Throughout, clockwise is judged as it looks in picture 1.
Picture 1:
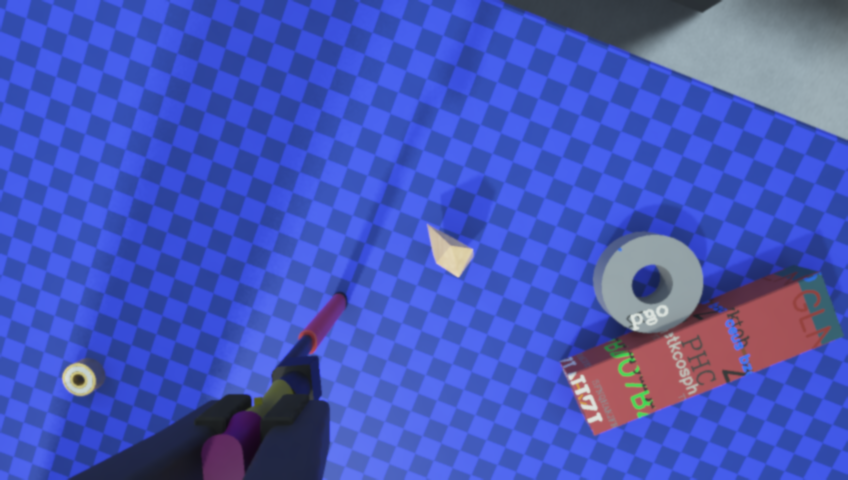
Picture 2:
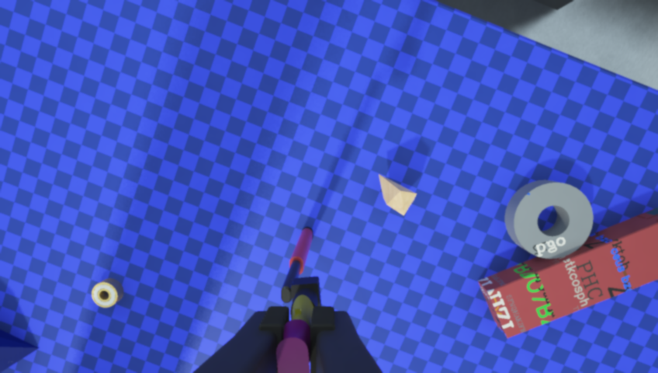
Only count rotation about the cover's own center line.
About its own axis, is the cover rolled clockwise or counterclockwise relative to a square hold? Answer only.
counterclockwise
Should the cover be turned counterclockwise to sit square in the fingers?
no
